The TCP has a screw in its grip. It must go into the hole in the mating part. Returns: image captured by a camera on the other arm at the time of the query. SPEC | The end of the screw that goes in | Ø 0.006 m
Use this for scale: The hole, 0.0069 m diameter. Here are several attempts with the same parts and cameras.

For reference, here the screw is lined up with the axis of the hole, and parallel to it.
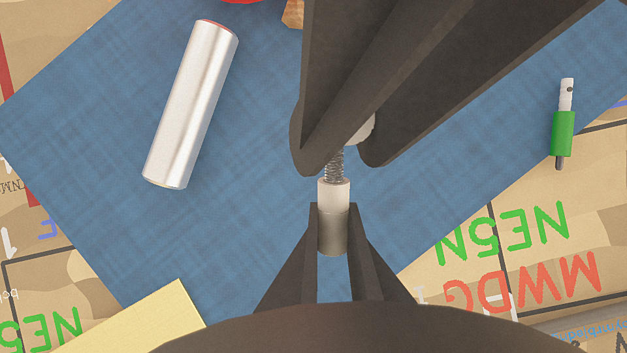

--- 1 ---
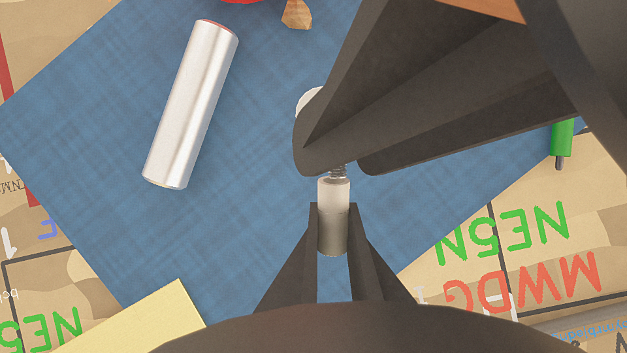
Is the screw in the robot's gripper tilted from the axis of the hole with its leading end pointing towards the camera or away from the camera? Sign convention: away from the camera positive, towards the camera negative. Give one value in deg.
-8.1
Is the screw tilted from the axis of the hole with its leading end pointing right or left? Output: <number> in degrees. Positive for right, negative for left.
+4.1
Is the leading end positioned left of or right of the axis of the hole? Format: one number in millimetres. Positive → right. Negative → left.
+1.2
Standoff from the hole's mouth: 1.1 mm

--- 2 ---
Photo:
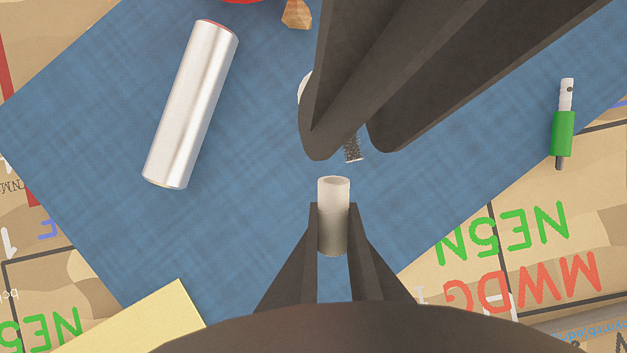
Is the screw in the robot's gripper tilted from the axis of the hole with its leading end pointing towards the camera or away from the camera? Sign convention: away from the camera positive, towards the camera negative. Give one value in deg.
-14.2
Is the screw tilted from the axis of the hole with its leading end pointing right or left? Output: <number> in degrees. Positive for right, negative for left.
+14.8
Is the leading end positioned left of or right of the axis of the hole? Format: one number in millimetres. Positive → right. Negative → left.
+5.9
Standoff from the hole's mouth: 8.2 mm

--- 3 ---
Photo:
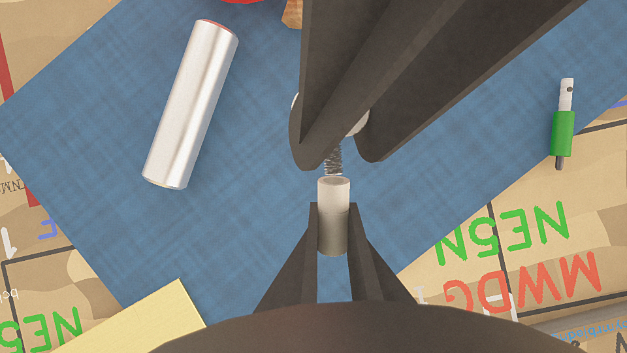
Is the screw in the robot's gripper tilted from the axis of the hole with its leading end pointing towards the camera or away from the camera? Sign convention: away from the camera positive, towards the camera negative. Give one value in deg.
-8.3
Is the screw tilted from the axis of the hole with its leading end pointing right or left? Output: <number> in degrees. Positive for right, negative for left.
+4.5
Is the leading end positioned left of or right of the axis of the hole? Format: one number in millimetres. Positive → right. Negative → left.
0.0
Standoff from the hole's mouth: 2.1 mm

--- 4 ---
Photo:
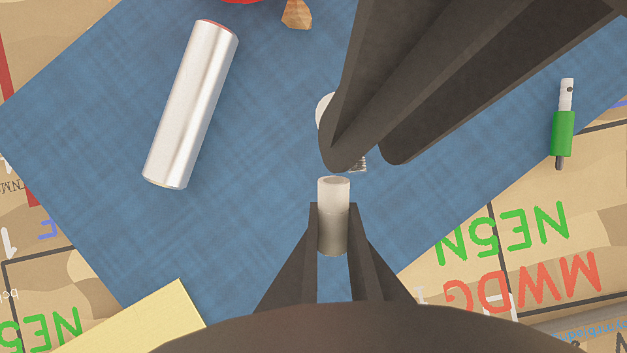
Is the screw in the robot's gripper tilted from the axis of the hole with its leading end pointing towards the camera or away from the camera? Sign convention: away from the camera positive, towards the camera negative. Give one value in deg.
-27.3
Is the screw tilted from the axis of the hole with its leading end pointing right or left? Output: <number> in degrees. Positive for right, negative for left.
+8.0
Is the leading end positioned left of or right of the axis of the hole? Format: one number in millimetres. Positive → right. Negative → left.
+7.4
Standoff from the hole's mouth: 1.4 mm

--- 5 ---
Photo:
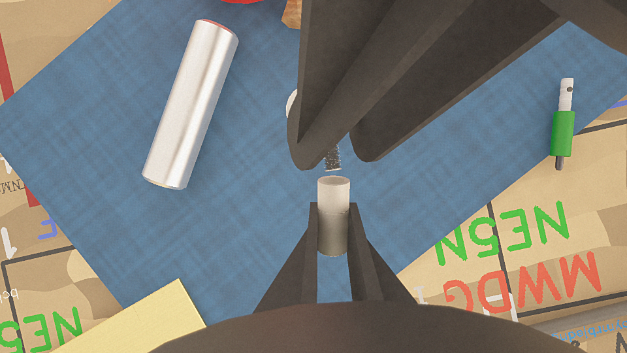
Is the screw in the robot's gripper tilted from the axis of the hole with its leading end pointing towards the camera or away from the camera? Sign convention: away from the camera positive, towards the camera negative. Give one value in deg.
-16.2
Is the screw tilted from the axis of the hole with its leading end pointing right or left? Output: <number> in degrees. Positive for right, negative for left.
+10.1
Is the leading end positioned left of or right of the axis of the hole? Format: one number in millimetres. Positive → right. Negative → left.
-0.2
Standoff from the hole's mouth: 2.8 mm

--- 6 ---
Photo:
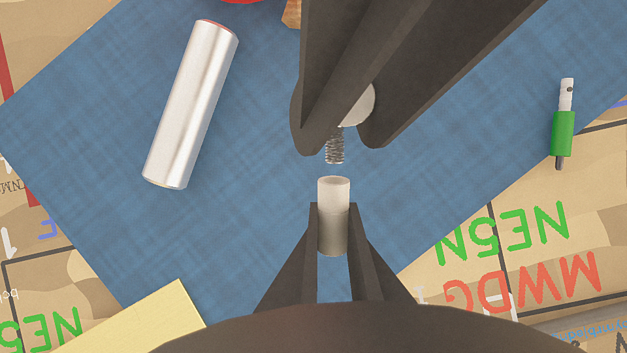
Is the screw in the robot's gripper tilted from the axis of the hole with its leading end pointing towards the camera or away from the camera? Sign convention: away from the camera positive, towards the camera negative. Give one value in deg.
-1.2
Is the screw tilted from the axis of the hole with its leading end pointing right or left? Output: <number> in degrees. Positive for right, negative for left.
+0.8
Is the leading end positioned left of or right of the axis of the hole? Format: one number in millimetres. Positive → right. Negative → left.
+0.1
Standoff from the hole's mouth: 5.5 mm
